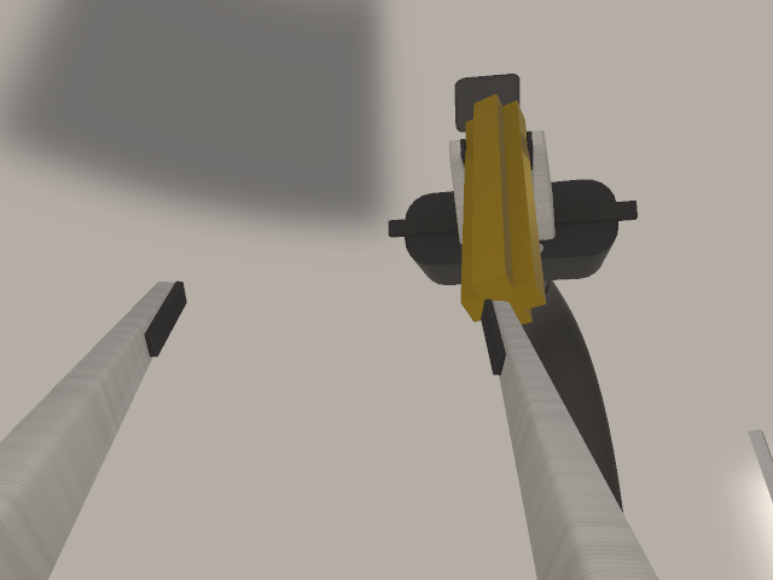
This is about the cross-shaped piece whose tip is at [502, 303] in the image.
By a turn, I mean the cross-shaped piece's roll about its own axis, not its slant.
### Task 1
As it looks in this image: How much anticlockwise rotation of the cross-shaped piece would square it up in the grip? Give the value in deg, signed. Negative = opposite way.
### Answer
-17

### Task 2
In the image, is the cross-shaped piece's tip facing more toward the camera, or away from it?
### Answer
toward
